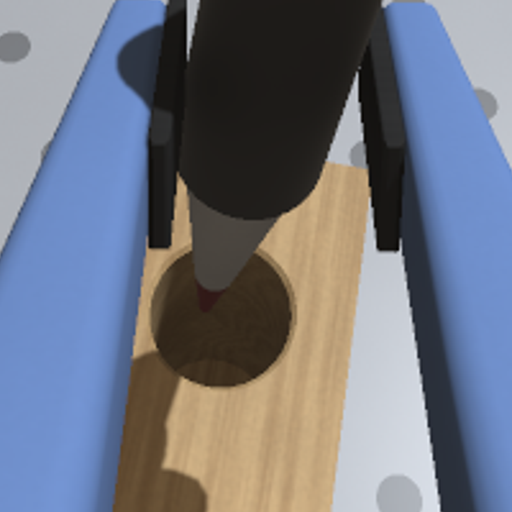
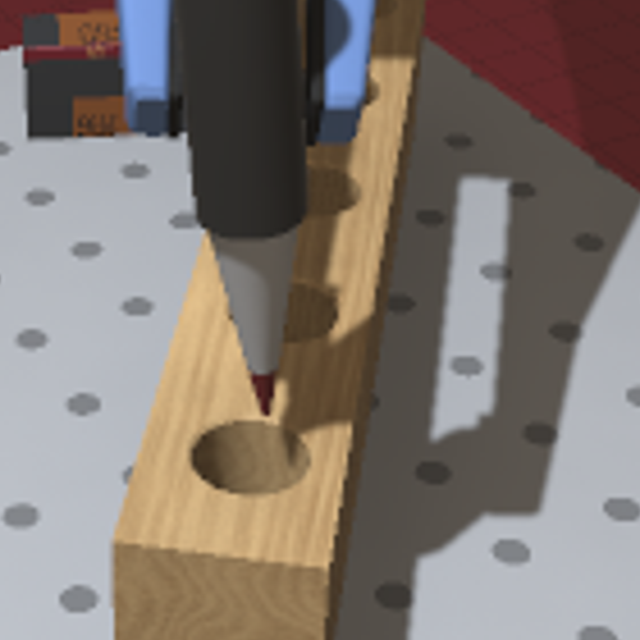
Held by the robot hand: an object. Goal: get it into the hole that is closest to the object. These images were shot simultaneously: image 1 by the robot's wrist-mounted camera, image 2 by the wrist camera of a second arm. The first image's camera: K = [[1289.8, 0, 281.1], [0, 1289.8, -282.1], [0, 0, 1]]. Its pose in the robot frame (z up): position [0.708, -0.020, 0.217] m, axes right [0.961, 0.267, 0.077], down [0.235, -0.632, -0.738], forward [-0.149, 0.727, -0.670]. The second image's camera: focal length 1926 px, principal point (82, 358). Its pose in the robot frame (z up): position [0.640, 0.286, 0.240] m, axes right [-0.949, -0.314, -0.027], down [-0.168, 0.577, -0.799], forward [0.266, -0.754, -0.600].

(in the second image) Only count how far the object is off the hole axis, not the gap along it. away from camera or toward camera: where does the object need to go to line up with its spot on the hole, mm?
toward camera, 2.4 mm
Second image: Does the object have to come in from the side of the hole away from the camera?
Yes
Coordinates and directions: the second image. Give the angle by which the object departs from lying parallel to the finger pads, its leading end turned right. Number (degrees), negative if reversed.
+8
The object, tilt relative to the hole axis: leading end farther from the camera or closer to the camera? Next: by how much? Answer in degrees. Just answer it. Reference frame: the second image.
farther, 1 degree
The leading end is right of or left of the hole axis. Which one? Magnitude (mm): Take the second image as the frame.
right, 2.2 mm
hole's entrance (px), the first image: (221, 310)
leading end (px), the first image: (205, 305)
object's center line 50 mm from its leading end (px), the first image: (264, 90)
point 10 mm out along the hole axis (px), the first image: (224, 277)
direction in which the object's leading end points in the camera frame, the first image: [-0.16, 0.74, 0.65]
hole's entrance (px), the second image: (250, 454)
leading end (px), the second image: (265, 412)
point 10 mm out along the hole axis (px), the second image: (252, 405)
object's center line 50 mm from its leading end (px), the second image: (247, 143)
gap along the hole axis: 6.8 mm
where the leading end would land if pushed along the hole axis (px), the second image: (264, 445)
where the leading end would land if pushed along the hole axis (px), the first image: (203, 327)
